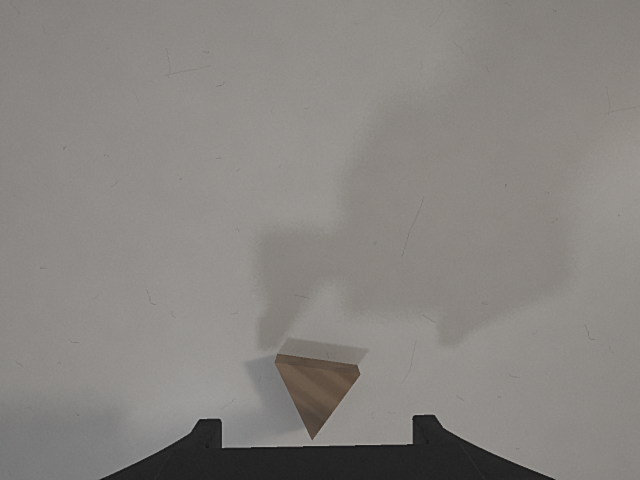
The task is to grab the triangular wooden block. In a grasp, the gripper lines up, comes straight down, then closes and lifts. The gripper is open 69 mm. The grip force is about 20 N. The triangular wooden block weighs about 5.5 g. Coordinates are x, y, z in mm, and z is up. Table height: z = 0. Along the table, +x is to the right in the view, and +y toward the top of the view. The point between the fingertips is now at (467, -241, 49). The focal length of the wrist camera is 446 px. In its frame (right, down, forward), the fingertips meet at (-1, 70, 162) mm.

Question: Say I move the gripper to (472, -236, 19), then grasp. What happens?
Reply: A finger catches its edge, and pushes it aside.
